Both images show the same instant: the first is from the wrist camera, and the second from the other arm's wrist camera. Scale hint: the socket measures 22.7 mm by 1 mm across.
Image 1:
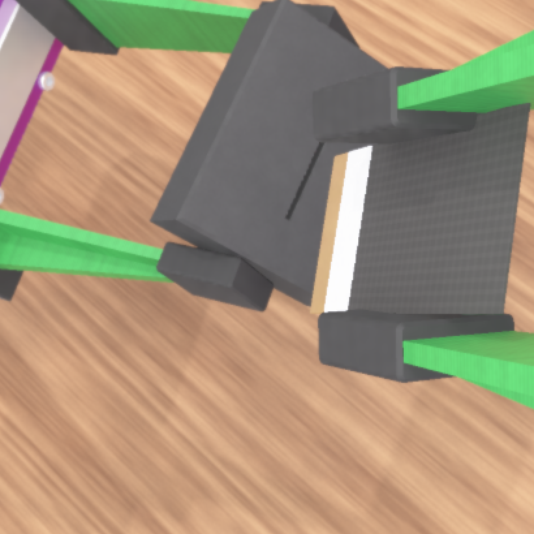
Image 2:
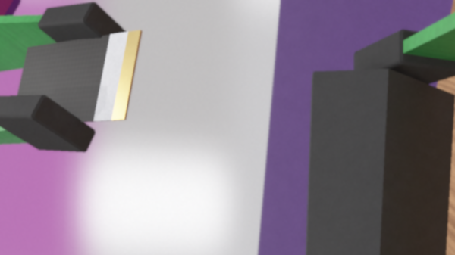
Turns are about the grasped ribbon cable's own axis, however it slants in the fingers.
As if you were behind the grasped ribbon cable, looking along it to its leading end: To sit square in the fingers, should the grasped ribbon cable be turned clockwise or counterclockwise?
counterclockwise

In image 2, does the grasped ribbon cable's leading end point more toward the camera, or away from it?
toward

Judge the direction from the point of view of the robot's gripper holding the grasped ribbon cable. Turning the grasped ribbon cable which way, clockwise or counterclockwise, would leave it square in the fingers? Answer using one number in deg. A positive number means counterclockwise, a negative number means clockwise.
13.7

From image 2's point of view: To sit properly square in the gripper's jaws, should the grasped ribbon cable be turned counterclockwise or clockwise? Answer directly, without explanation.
clockwise
